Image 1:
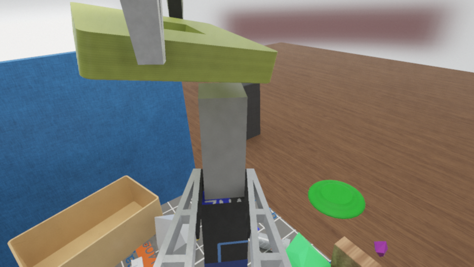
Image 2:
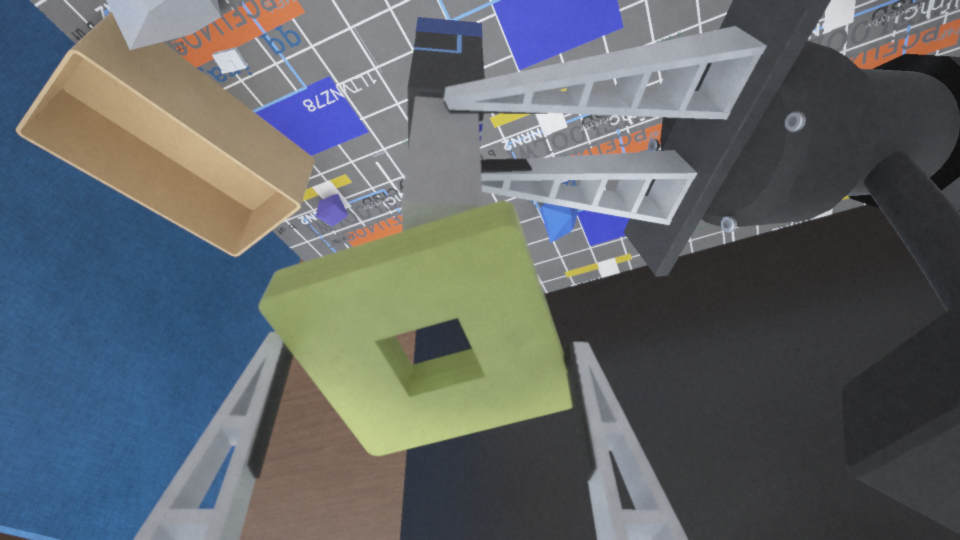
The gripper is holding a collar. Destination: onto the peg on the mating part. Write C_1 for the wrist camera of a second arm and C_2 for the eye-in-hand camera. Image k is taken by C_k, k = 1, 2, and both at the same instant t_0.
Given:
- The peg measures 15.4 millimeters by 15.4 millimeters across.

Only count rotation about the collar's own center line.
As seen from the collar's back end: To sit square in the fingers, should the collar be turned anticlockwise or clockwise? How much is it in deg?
clockwise, 23°
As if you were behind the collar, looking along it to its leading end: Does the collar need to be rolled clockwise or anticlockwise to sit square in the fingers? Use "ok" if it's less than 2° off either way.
clockwise
